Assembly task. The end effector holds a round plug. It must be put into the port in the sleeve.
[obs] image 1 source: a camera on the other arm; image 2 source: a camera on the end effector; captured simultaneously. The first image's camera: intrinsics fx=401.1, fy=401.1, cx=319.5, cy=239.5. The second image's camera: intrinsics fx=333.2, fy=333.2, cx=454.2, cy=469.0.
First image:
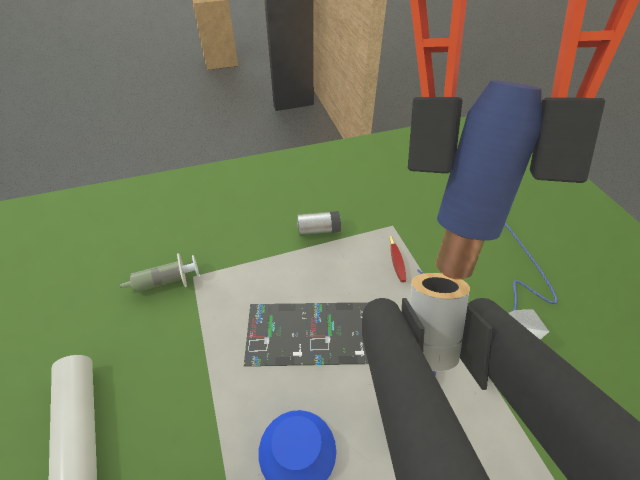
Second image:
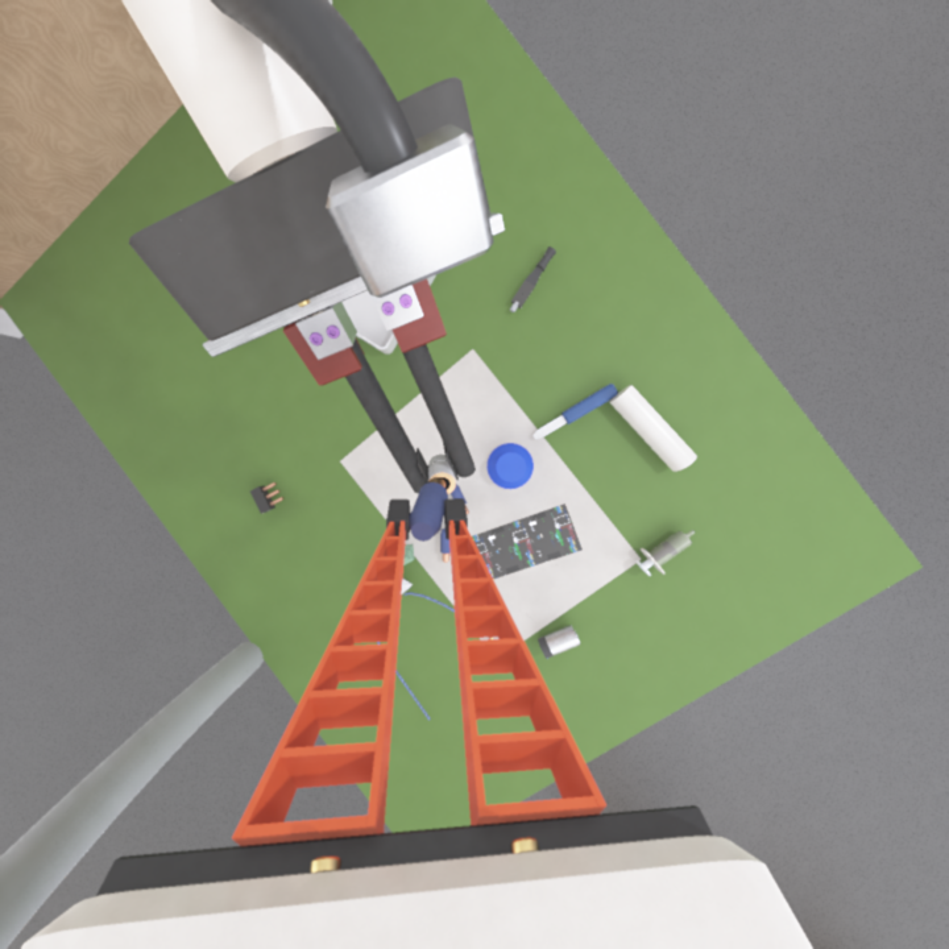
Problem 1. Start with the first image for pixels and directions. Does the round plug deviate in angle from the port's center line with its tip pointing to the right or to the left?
Left
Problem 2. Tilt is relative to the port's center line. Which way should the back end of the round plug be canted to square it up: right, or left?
It should be canted left.
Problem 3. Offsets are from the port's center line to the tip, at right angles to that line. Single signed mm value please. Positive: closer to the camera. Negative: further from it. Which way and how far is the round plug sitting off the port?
5.0
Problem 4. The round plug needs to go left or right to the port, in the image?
Left
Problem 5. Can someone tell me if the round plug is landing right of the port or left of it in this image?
It's landing right of it.
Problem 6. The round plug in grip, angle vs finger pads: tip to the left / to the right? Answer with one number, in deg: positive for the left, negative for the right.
+9.8
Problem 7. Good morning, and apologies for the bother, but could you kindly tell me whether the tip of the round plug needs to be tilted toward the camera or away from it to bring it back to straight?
Toward
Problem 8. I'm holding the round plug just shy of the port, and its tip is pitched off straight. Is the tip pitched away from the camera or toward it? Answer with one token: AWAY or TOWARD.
AWAY
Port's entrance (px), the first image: (440, 285)
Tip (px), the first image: (452, 272)
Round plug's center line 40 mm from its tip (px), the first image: (504, 118)
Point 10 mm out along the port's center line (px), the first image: (443, 252)
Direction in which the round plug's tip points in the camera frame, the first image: [-0.12, 0.87, 0.48]
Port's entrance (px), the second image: (442, 484)
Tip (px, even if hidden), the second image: (437, 483)
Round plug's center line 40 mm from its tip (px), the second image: (424, 523)
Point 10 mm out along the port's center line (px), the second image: (442, 493)
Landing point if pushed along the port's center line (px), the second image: (437, 477)
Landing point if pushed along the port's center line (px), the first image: (449, 294)
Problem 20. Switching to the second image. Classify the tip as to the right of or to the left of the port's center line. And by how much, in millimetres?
Left, 2.7 mm
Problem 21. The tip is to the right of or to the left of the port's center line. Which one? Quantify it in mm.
Left, 2.7 mm
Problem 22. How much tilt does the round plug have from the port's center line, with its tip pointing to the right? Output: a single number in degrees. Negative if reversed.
+9.4
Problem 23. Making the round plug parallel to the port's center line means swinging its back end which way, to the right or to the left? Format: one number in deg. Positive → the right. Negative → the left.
+9.4
